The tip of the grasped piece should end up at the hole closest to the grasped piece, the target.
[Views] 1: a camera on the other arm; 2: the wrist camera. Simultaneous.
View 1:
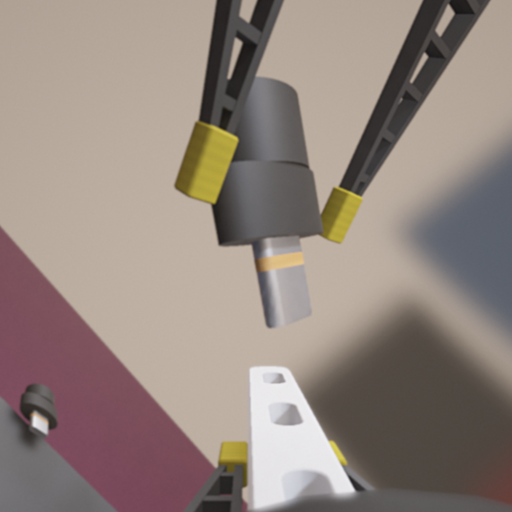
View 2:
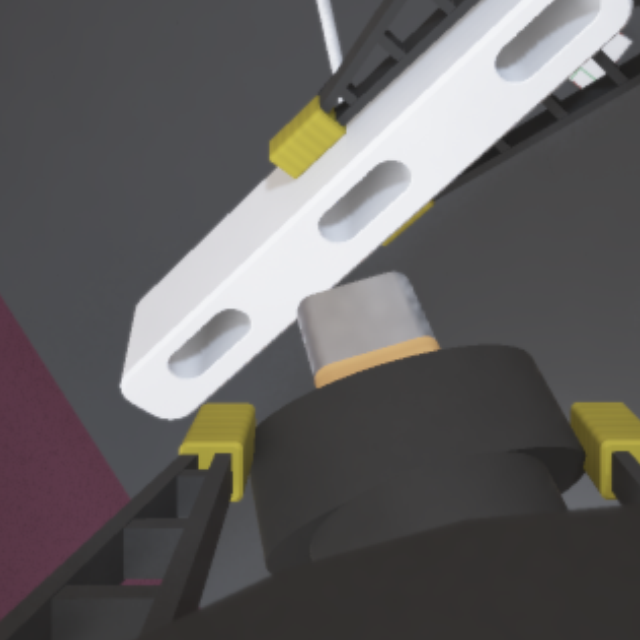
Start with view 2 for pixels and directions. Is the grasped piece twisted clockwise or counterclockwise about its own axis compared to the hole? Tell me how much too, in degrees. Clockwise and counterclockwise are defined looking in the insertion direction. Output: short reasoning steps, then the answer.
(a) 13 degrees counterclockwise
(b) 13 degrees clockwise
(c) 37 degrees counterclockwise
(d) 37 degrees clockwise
Across its tip, its midline runs from x=298, y=310 to x=404, y=279
Matched to the hole, that would run from x=315, y=330 to x=390, y=258
So it's rolled about 37° clockwise
=> d
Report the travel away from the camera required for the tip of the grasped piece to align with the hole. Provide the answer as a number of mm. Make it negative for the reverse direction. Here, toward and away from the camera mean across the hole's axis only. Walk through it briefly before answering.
View 2: tip at x=352, y=295, hole at x=364, y=203
View 1: tip at x=290, y=321, hole at x=284, y=412
Let g be the gap along the axis, d the offset away from view 2's camera, and s the offset to the right in view 2
s ≈ -4.9 mm
In view 2 it looks 14.7 mm out along the axis: 0.56 g + 0.83 d + 0.02 s = 14.7
In view 1 it looks 25.1 mm out along the axis: 0.96 g + 0.15 d - 0.24 s = 25.1
Solving: g = 24.7 mm, d = 1.1 mm
=> -1.1
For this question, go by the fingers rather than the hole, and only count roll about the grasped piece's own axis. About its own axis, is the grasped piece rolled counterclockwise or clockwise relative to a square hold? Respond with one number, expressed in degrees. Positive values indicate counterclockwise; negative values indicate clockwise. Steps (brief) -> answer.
Across its tip, its midline runs from x=298, y=310 to x=404, y=279
Square in the fingers, that would run from x=298, y=305 to x=405, y=285
So it's rolled about 8° counterclockwise
=> 8
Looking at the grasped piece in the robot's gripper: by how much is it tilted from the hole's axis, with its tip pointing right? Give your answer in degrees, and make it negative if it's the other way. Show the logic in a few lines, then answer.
Tip at x=352, y=295
30 mm back along its center line: x=406, y=443
If it were straight, that would be at x=371, y=435
The difference has a component of 32.7 px right
At about 7.19 px/mm, that's 32.7 / 7.19 = 4.5 mm
Its back end leans asin(4.5 / 30) = 9° that way, so its tip points left
=> -9
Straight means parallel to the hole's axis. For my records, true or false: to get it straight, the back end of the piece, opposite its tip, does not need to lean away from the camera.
True
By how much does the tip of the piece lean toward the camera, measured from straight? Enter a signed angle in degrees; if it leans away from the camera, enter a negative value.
6°
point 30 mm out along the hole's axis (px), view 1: x=284, y=302
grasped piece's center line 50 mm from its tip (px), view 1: x=259, y=141
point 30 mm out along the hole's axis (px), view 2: x=384, y=305
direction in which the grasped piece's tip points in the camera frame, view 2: [-0.25, -0.54, 0.81]
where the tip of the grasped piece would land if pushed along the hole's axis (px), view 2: x=340, y=212
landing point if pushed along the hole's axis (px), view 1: x=290, y=407
